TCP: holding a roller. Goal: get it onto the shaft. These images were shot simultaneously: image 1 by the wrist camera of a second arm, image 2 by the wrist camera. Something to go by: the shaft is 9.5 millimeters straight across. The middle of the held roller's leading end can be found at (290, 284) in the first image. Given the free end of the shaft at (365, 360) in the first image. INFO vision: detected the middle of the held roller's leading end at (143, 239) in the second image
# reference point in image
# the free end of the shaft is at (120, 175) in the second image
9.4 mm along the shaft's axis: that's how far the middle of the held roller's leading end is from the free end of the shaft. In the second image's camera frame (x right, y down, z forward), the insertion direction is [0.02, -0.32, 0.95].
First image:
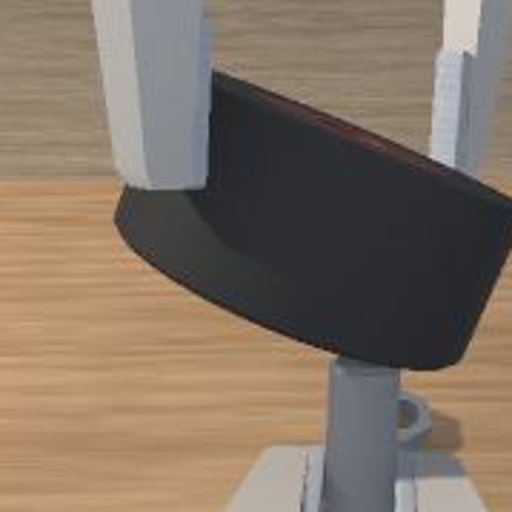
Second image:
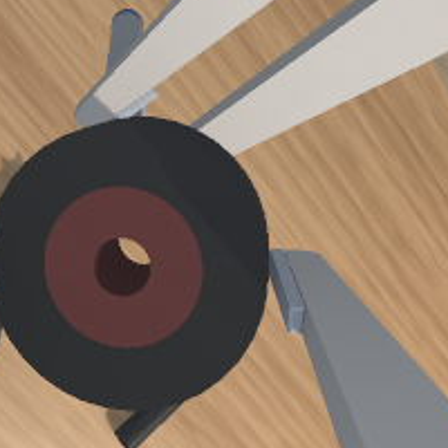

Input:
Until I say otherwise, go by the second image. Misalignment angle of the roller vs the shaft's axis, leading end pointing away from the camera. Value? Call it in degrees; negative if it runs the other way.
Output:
+18

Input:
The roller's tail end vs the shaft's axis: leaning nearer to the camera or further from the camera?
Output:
Nearer

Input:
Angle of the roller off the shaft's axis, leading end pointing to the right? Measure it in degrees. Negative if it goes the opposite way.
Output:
+11

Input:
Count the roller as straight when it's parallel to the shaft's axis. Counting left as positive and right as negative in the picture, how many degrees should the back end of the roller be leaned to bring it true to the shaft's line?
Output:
-11°

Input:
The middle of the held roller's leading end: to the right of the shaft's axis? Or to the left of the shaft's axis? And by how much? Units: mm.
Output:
Right, 5 mm

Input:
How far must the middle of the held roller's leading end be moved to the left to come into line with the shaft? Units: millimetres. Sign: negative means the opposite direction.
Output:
+5

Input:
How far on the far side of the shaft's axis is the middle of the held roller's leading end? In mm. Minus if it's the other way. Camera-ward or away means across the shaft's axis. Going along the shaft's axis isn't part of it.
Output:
+9

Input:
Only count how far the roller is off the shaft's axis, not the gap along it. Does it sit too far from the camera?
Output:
Yes.

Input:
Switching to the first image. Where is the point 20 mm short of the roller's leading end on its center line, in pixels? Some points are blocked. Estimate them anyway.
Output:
(348, 144)

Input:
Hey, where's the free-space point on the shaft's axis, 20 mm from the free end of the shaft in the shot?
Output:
(371, 209)

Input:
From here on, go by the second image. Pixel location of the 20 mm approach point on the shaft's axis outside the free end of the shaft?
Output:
(117, 224)

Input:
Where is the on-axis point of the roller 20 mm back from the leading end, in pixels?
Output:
(123, 264)

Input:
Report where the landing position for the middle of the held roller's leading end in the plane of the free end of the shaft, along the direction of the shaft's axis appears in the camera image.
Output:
(142, 215)

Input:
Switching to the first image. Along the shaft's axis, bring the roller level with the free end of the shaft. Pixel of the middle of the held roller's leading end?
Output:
(288, 353)
